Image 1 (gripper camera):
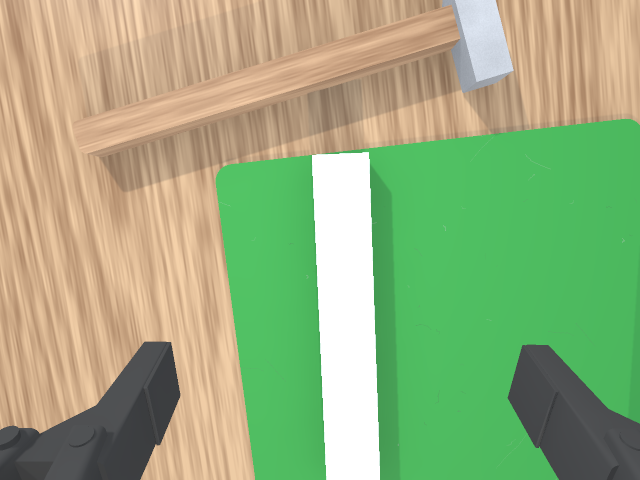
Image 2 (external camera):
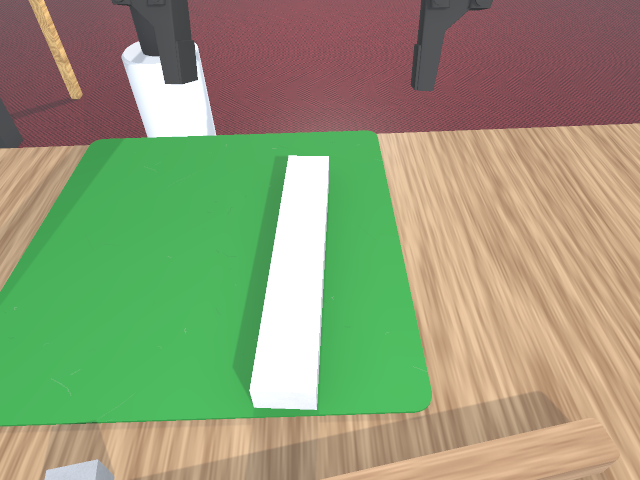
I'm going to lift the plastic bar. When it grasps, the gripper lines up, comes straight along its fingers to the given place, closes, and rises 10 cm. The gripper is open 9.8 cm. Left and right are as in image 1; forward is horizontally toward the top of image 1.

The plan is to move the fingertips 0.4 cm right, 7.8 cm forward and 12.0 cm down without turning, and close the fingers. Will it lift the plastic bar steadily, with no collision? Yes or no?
No

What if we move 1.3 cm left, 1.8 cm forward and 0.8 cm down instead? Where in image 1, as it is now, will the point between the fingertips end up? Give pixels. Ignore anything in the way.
(301, 302)

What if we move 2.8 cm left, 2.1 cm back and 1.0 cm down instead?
(255, 423)

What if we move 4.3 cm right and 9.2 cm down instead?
(415, 299)

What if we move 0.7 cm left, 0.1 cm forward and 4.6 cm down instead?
(320, 322)
